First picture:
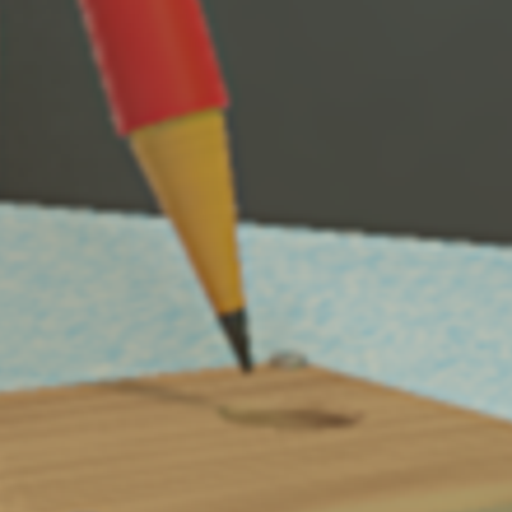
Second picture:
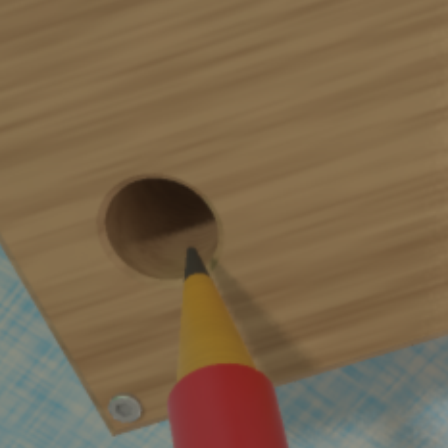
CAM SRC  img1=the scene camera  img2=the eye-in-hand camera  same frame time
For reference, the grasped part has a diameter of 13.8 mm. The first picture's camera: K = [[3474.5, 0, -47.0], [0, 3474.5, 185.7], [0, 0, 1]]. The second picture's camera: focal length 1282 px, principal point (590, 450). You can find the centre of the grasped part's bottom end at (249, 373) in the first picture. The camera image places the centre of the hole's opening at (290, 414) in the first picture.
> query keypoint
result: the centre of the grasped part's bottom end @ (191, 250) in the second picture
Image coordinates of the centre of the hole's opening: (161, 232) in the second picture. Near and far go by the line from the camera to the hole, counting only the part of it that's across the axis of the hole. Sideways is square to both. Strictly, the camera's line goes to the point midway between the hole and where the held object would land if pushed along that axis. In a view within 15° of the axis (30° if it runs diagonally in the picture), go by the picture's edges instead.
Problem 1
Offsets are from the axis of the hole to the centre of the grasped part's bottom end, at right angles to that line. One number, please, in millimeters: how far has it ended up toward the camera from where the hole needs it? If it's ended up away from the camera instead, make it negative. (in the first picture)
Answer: +1.0 mm
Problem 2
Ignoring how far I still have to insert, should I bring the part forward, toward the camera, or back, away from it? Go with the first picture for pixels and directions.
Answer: I should bring it back.
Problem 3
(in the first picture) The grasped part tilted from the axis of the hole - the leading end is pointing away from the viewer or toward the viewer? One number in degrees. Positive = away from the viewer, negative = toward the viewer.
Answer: -11
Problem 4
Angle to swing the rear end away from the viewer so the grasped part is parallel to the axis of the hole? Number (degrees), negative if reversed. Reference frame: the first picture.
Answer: -11
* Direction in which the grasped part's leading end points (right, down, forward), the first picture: [0.28, 0.96, -0.07]
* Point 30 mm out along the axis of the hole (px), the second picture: (119, 323)
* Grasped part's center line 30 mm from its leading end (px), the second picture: (220, 391)
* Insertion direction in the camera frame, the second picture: [-0.10, -0.53, 0.84]
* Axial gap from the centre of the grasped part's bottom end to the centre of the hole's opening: 5.1 mm
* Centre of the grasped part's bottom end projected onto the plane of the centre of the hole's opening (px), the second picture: (196, 236)
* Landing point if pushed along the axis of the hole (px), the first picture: (248, 414)
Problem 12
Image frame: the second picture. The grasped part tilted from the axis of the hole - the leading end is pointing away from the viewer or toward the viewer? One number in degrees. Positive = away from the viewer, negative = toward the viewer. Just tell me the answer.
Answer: -8
